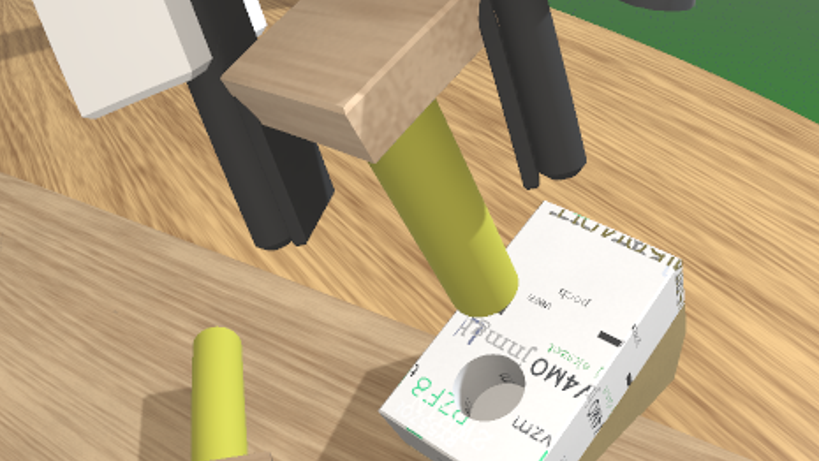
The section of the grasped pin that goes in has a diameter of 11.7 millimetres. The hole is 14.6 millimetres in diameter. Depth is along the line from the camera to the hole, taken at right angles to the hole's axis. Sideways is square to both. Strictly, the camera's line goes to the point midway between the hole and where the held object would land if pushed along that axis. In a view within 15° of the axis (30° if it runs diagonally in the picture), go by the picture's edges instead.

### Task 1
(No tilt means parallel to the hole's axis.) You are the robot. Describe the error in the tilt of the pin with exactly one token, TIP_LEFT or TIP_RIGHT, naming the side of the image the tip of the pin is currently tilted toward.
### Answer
TIP_RIGHT

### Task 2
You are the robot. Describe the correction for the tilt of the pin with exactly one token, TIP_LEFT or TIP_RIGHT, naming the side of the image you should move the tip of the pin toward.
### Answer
TIP_LEFT

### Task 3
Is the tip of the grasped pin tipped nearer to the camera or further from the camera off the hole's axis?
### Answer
nearer

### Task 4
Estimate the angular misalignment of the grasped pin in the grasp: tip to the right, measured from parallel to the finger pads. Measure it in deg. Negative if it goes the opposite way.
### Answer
2

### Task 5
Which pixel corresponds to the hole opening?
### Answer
(488, 387)

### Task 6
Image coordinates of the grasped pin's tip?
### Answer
(486, 290)

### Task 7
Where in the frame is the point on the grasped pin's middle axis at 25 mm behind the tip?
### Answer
(434, 193)

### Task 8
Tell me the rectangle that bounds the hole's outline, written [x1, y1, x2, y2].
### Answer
[452, 354, 525, 421]

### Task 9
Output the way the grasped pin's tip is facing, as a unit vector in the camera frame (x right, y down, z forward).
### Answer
[0.32, 0.47, 0.82]

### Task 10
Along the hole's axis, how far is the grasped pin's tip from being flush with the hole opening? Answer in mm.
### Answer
27 mm

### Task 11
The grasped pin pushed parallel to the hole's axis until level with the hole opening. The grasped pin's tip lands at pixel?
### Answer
(519, 366)

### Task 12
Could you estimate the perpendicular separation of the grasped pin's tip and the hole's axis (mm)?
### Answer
7
